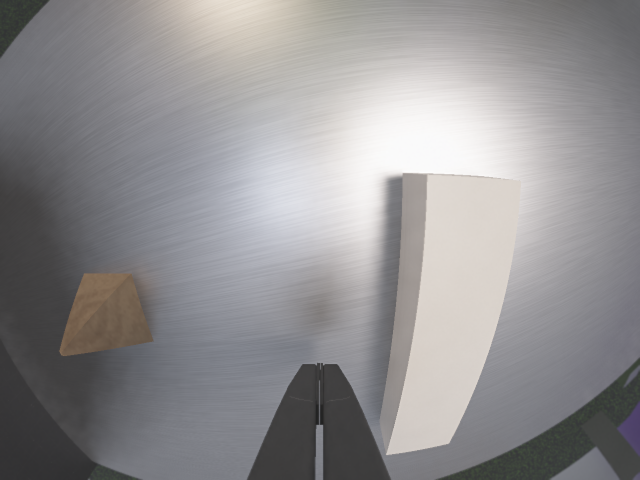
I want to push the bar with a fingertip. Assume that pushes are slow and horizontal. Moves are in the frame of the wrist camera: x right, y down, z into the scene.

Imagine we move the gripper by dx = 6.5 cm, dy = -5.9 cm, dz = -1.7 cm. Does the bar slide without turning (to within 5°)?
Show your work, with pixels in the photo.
The push goes from (320, 373) to (473, 250).
In the photo, it goes mostly right.
The center of mass is at (439, 342). Projected to the push's height, it's at (446, 352).
The push's line passes above the center of mass.
Pushing right, above the center of mass, turns it clockwise.
Answer: No.
